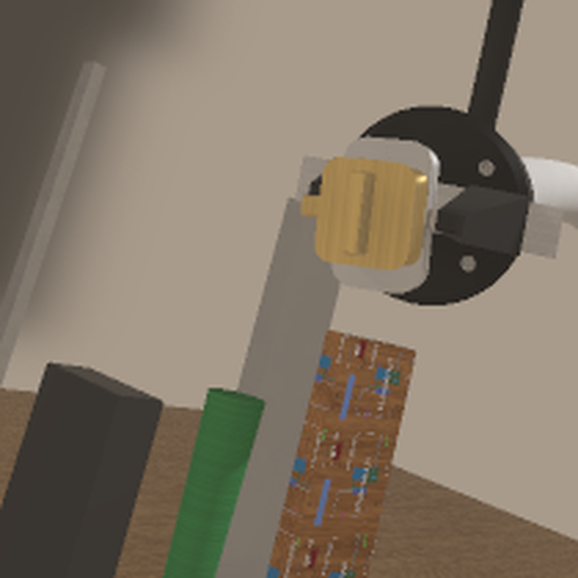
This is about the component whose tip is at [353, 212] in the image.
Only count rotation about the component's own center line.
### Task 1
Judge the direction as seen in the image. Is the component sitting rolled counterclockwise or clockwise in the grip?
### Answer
Counterclockwise
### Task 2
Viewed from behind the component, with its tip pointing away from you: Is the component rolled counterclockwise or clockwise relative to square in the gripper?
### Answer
Clockwise
